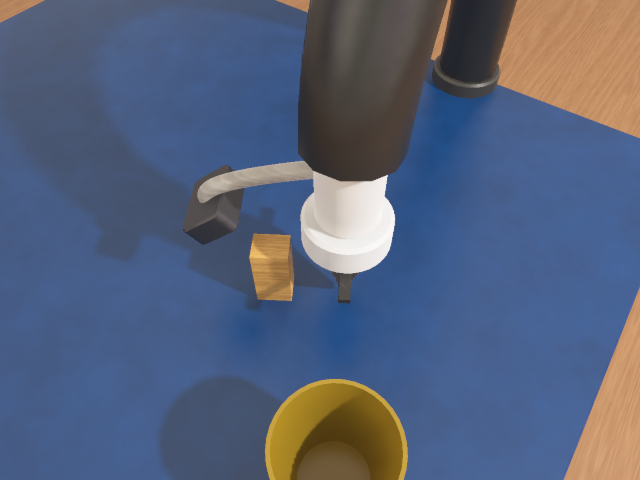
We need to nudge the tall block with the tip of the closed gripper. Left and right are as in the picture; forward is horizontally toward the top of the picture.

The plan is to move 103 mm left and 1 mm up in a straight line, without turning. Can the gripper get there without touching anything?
No.
